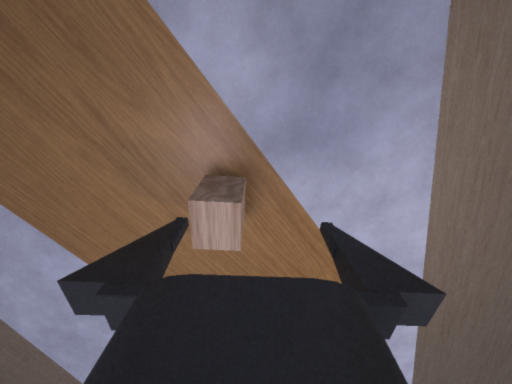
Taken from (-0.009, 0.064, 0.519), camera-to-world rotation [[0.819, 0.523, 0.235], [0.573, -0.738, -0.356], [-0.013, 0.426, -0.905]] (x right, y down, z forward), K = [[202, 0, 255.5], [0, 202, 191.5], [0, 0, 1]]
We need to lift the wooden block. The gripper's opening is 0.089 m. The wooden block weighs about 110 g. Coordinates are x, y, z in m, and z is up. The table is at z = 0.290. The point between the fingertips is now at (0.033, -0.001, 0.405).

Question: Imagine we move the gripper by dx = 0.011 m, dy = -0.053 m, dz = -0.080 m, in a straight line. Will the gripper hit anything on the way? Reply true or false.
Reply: true

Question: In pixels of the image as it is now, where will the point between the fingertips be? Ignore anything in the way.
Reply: (237, 220)

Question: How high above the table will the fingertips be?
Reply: 0.035 m

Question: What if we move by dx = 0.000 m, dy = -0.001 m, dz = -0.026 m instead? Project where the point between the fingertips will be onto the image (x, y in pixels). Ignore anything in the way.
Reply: (254, 206)
